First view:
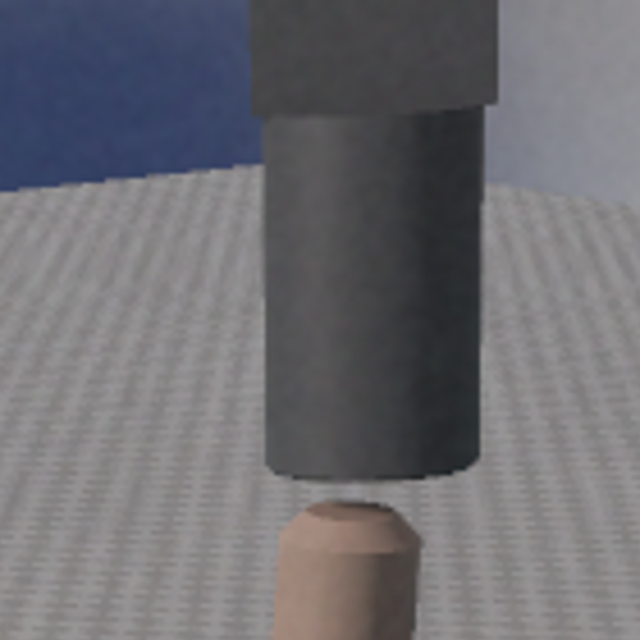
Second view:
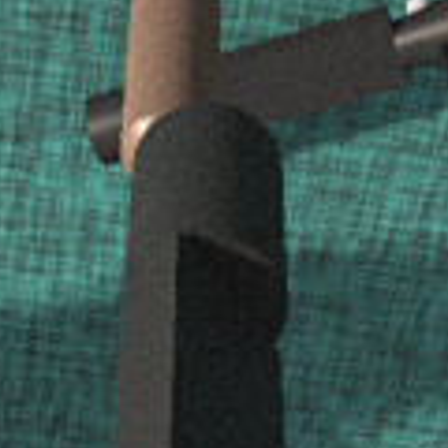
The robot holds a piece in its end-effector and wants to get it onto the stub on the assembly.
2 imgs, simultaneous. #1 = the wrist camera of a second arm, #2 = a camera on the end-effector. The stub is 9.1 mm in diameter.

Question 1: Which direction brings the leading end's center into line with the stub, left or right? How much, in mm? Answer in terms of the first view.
Left, 1.0 mm
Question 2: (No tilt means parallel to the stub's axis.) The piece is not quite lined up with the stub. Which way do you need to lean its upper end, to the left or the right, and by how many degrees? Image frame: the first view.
To the right, 4°
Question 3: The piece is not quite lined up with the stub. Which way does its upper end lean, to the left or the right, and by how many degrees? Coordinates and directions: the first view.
To the left, 4°
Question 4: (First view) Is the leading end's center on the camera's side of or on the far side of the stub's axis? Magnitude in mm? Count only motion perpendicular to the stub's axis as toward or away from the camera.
Far side, 3.6 mm
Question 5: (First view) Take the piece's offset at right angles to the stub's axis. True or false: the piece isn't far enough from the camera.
False
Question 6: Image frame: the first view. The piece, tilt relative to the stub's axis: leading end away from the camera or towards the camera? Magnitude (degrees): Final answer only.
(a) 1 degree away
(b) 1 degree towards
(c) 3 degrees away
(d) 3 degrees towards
d
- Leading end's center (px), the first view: [371, 465]
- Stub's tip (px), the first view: [352, 511]
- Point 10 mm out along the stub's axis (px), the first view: [363, 354]
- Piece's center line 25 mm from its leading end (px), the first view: [373, 62]
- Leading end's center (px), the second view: [207, 168]
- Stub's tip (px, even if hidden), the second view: [169, 165]
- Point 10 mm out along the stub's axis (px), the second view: [166, 231]
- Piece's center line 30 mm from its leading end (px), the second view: [205, 362]
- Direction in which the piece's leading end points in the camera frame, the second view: [-0.01, -0.67, 0.74]
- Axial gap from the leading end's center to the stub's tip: 2.2 mm
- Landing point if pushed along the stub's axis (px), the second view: [207, 154]
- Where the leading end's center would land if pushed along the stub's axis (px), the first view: [369, 498]
